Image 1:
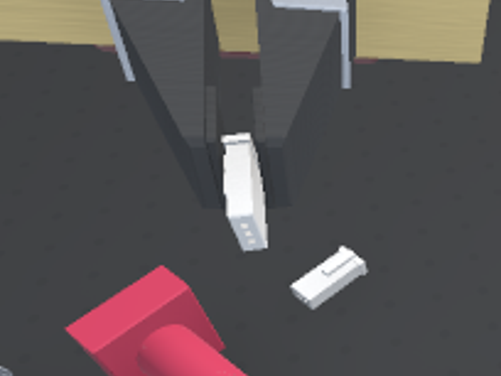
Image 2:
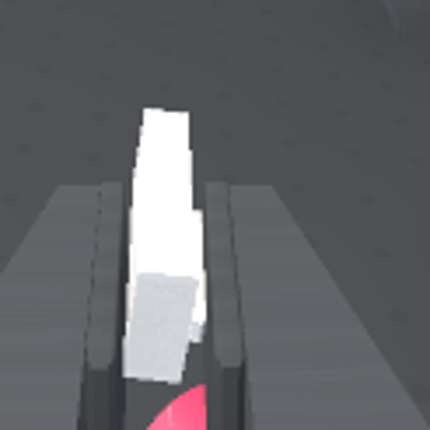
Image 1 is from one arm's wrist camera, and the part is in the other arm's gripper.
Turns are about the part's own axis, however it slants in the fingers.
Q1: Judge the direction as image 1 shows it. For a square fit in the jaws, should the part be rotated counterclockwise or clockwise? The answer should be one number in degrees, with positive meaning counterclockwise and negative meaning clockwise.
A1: -9
